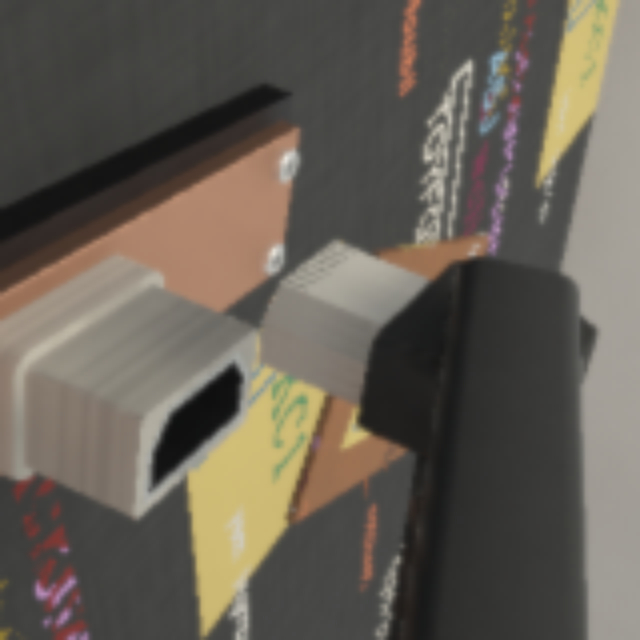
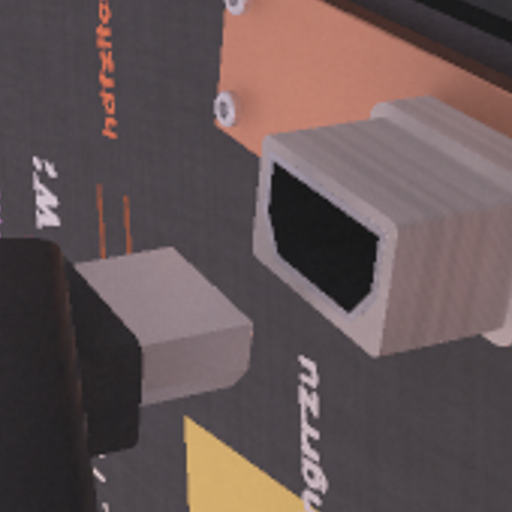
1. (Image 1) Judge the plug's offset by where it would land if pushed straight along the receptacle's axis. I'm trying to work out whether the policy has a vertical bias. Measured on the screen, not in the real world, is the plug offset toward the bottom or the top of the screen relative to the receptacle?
Top
